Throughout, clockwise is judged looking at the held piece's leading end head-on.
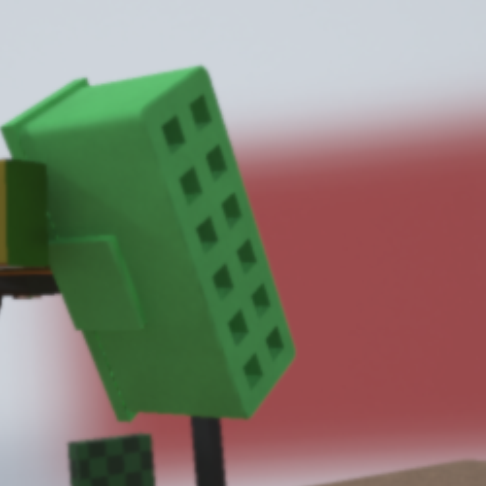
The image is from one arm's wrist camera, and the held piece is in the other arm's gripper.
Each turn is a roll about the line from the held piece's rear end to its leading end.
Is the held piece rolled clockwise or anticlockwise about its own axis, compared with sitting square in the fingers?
Anticlockwise
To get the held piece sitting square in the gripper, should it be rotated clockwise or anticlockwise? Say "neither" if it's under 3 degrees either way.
Clockwise
